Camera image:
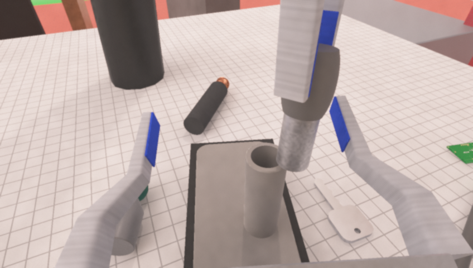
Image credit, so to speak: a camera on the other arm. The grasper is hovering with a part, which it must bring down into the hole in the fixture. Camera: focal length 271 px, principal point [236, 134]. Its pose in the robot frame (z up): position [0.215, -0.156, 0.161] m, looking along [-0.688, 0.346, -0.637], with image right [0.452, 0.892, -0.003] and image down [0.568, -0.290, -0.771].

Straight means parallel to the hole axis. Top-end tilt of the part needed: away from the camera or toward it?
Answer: The top end needs tilting 11° toward the camera.
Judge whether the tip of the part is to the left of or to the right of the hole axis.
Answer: right
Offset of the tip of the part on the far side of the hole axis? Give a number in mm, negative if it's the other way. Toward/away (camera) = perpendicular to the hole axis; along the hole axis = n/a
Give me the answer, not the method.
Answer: -2.8
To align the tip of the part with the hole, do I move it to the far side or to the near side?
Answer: far side
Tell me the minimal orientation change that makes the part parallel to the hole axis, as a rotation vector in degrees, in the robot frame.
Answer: [8, 7, 0]
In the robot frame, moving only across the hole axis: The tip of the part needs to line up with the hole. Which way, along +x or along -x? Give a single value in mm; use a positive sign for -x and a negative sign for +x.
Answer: +8.8
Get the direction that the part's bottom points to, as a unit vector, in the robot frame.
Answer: [0.12, -0.14, -0.98]
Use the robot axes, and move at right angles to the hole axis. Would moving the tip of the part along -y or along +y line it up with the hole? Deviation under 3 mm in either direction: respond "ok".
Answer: -y
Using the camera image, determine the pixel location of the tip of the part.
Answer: [292, 162]
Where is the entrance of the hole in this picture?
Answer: [266, 156]
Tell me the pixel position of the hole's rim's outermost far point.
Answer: [268, 145]
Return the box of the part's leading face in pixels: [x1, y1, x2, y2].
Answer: [276, 154, 307, 172]
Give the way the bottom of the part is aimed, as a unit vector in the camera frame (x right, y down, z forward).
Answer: [-0.07, 0.87, 0.49]
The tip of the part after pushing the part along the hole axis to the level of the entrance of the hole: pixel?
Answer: [291, 164]
